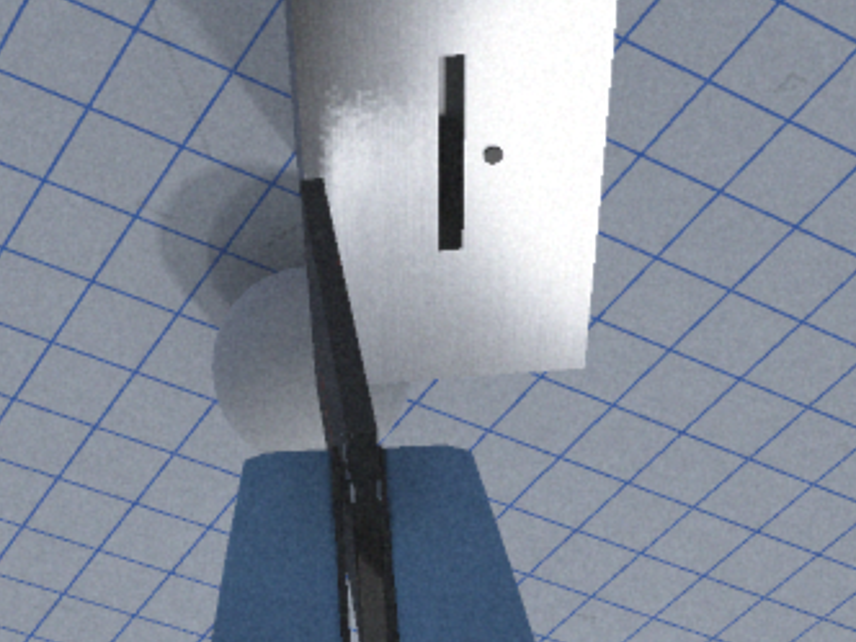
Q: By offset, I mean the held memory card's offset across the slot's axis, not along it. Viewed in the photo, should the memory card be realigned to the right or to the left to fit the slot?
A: Right

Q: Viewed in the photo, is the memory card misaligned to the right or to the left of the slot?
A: Left

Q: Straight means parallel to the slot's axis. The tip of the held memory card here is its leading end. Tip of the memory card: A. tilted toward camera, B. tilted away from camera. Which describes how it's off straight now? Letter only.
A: B

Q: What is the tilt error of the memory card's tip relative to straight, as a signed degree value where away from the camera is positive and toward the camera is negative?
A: +6°

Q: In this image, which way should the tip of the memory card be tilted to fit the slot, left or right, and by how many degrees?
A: Right, 3 degrees

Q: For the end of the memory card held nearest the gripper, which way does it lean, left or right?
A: right

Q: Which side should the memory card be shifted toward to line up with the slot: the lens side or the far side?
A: the lens side

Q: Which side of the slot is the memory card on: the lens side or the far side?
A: the far side
